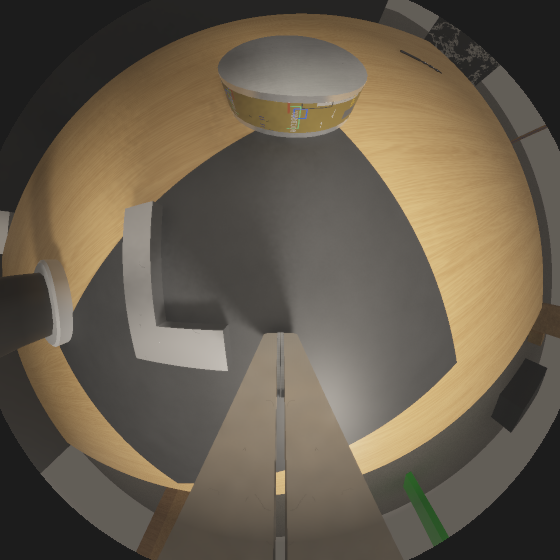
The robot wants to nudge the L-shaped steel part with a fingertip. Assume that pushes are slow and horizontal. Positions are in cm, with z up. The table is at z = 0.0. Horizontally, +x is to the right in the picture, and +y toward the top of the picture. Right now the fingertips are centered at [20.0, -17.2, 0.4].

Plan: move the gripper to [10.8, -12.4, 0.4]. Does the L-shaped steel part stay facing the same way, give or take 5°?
No

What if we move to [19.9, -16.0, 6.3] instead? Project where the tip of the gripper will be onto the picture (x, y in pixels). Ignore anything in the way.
[276, 385]

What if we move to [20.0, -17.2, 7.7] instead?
[280, 466]

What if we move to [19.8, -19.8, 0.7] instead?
[277, 381]

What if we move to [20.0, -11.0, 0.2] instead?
[280, 215]
